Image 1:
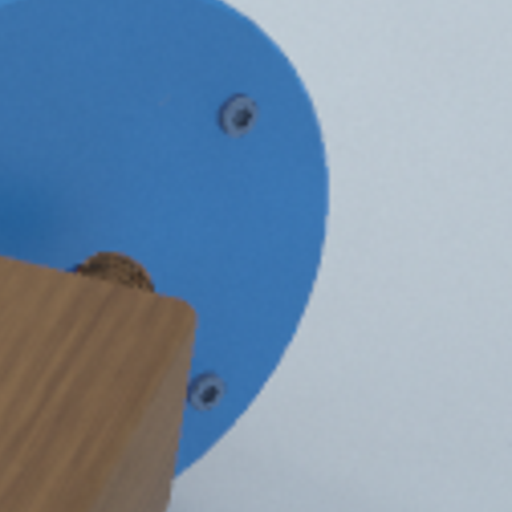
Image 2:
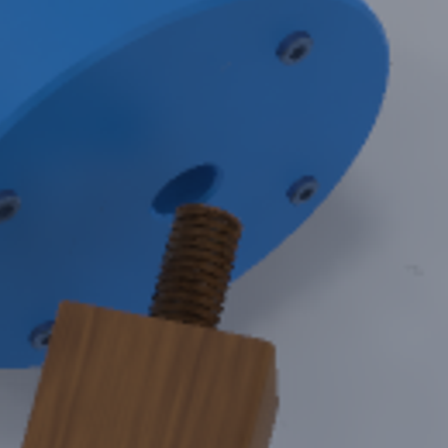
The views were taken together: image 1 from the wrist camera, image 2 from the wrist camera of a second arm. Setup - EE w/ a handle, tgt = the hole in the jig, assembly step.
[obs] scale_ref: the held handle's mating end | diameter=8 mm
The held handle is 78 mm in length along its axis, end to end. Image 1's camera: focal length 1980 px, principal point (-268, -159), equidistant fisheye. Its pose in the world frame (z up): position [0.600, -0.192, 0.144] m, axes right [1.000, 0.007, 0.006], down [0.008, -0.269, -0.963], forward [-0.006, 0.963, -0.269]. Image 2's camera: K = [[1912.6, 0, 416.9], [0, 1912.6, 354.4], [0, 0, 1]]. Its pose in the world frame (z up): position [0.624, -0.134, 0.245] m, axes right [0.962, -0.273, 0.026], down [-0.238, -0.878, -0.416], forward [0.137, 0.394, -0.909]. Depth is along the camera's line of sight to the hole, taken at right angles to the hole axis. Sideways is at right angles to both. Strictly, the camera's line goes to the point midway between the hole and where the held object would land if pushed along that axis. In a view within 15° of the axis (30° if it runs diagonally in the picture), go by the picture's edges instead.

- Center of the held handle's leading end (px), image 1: (115, 286)
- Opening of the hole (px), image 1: (84, 305)
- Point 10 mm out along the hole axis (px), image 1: (132, 353)
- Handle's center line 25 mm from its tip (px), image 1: (25, 433)
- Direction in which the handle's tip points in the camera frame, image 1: [0.46, -0.31, 0.83]
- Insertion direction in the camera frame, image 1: [-0.30, -0.26, 0.92]
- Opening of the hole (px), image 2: (187, 193)
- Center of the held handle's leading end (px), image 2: (209, 218)
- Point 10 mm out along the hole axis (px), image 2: (232, 257)
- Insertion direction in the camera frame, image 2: [-0.56, -0.76, 0.33]
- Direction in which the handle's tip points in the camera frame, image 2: [0.19, -0.92, 0.34]
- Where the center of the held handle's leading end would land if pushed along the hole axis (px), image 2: (176, 170)
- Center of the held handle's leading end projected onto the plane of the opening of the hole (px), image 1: (81, 253)

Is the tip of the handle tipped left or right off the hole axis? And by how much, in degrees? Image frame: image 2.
Right, 45 degrees

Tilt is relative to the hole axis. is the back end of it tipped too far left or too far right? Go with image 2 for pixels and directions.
left

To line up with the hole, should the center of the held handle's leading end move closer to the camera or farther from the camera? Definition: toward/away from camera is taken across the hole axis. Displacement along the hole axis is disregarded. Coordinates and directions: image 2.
Farther

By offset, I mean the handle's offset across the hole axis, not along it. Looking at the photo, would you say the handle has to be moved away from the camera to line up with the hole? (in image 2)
Yes

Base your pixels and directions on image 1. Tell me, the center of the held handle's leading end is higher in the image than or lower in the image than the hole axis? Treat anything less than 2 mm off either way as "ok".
Higher

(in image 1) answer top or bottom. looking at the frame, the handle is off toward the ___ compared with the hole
top
